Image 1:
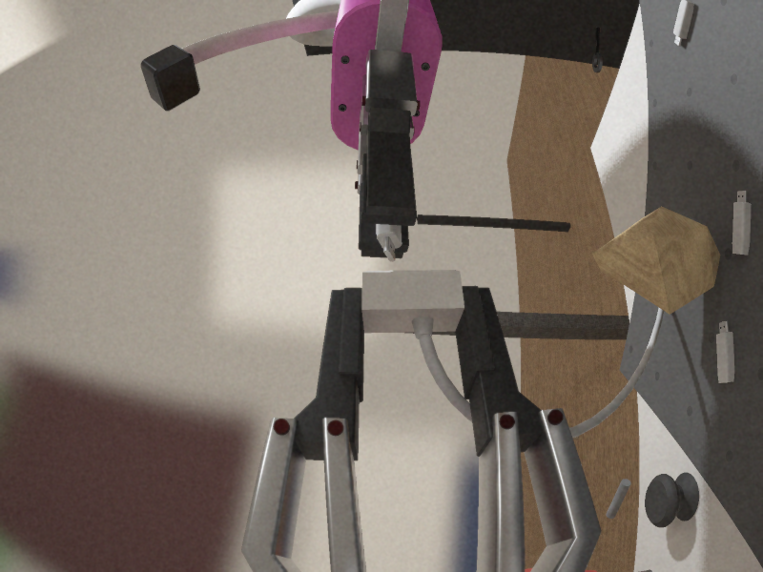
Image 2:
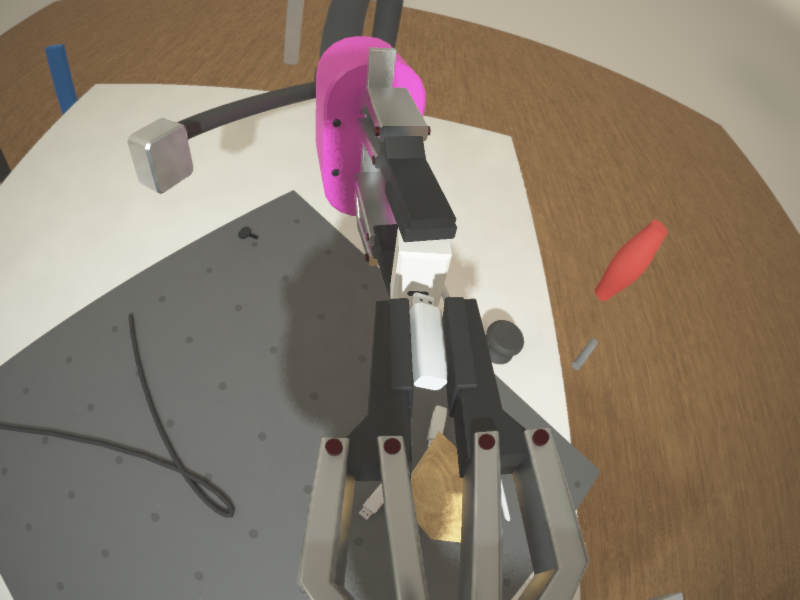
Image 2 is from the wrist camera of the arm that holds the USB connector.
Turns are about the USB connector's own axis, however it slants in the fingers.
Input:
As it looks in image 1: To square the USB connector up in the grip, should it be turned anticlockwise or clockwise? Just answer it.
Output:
Clockwise

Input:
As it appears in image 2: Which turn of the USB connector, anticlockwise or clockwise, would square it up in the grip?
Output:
Anticlockwise

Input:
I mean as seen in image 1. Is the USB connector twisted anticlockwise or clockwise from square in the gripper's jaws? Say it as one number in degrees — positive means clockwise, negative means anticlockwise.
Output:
-25.4

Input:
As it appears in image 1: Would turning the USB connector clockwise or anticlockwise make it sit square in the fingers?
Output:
Clockwise
